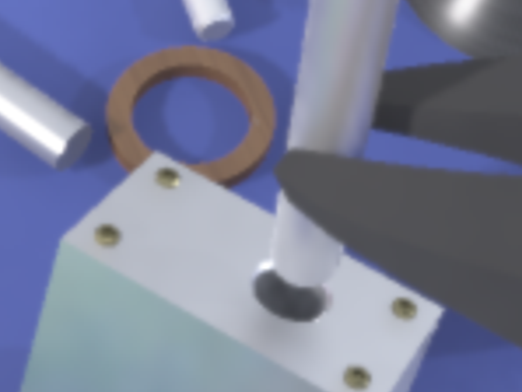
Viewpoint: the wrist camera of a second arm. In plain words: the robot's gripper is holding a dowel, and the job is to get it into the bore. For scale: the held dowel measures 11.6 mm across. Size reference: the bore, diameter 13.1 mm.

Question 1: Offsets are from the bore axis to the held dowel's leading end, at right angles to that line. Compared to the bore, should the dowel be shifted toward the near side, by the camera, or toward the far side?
Toward the far side, 1.5 mm.
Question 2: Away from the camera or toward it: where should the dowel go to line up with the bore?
Away from it
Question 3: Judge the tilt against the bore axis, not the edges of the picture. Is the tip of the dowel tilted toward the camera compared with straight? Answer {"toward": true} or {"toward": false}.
{"toward": false}
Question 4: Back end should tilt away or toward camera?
away
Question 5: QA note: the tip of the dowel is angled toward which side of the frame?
Right
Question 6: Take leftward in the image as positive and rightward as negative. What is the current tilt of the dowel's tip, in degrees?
-5°
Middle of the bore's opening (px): (291, 290)
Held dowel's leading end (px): (305, 255)
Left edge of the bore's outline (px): (255, 276)
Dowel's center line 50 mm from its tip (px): (339, 76)
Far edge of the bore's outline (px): (300, 266)
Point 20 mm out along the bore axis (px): (324, 200)
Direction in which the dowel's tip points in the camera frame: [-0.11, 0.66, 0.75]
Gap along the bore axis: 9.2 mm
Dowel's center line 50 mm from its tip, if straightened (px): (396, 7)
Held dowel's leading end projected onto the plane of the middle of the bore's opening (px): (290, 296)
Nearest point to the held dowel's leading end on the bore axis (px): (306, 249)
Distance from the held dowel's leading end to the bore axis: 1.5 mm
